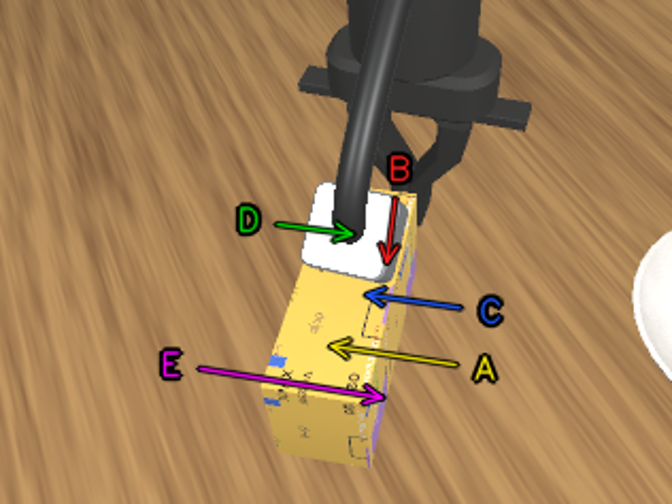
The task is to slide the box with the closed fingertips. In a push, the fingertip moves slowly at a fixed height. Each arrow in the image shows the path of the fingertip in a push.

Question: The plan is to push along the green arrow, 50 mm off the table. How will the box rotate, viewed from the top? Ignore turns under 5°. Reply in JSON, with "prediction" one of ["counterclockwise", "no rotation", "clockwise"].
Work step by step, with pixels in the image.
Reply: The push goes from (276, 224) to (352, 234).
In the image, it goes mostly right.
The center of mass is at (349, 319). Projected to the push's height, it's at (347, 291).
The push's line passes above the center of mass.
Pushing right, above the center of mass, turns it clockwise.
Answer: {"prediction": "clockwise"}
